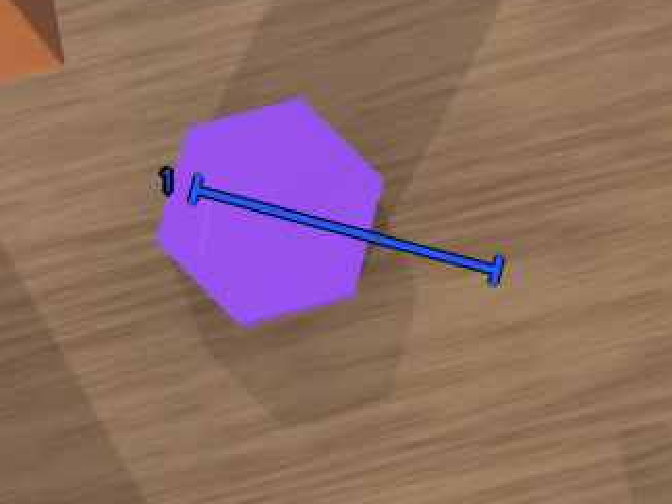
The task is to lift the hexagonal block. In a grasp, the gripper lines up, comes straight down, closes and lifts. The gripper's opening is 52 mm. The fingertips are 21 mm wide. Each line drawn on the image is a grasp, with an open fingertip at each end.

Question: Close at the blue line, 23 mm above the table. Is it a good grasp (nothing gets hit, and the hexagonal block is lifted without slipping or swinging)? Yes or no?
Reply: No
